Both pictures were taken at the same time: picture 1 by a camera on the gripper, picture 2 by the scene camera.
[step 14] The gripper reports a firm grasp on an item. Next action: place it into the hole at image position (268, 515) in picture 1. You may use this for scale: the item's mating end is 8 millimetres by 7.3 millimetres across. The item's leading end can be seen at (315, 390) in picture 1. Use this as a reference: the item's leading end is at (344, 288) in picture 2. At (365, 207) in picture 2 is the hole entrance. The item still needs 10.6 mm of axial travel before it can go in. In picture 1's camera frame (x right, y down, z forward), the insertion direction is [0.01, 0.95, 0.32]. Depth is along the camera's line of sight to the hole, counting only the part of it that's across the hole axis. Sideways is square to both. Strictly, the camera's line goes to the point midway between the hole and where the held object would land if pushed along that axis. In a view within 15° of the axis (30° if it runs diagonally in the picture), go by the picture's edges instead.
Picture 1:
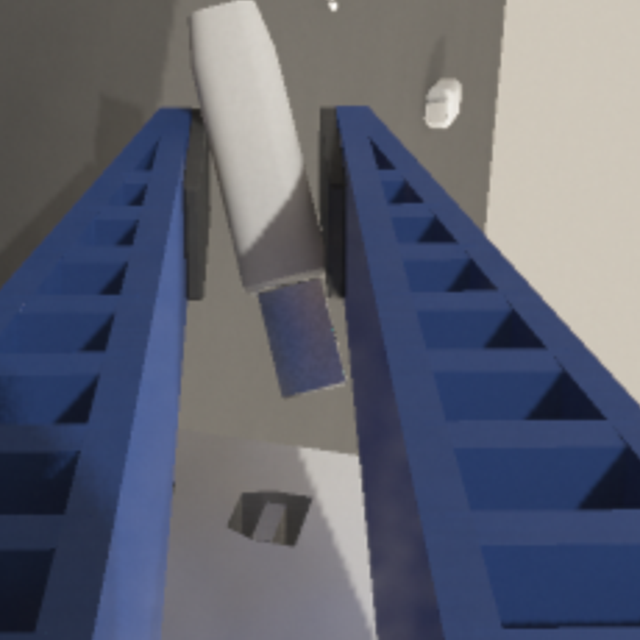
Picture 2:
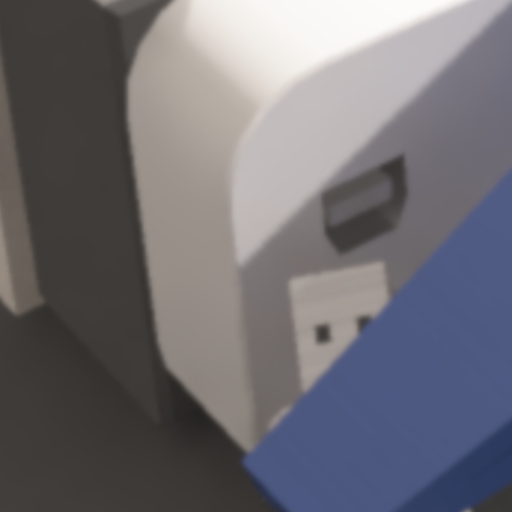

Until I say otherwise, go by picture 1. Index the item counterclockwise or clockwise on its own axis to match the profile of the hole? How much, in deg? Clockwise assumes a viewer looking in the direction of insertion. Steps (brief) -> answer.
Across its leading end, its midline runs from (283, 398) to (347, 383)
Matched to the hole, that would run from (285, 398) to (345, 383)
So it's rolled about 15° counterclockwise
=> 15 degrees clockwise

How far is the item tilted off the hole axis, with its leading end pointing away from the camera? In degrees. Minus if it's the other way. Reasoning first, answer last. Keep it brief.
If it were straight, the item would be seen about 57° from end-on
It's seen about 88° from end-on
Its back end leans 88 - 57 = 31° farther from the camera, so its leading end points closer to the camera
=> -31

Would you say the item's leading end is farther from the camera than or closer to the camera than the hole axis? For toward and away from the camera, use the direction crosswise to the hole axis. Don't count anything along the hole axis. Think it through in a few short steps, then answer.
Picture 1: leading end at (315, 390), hole at (268, 515)
Picture 2: leading end at (344, 288), hole at (365, 207)
Let g be the gap along the axis, d the offset away from picture 1's camera, and s the offset to the right in picture 1
s ≈ 5.1 mm
In picture 1 it looks 13.2 mm out along the axis: 0.79 g + 0.61 d - 0.01 s = 13.2
In picture 2 it looks 6.1 mm across the axis (down is positive): 0.96 d - 0.29 s = 6.1
Solving: g = 10.7 mm, d = 7.9 mm
=> Farther

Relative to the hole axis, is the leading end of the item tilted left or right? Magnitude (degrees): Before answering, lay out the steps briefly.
Leading end at (315, 390)
30 mm back along its center line: (252, 133)
If it were straight, that would be at (316, 142)
The difference has a component of 65.2 px left
At about 9.05 px/mm, that's 65.2 / 9.05 = 7.2 mm
Its back end leans asin(7.2 / 30) = 14° that way, so its leading end points right
=> 14 degrees right

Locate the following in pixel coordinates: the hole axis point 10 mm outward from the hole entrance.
(268, 436)

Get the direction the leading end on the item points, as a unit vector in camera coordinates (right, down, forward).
[0.24, 0.95, -0.21]

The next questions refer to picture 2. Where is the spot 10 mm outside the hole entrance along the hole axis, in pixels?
(430, 268)

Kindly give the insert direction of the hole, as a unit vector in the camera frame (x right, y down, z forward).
[-0.52, -0.50, 0.69]

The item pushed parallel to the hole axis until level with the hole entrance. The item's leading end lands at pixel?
(276, 221)

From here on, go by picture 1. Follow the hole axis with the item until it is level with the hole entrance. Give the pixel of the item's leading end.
(314, 471)
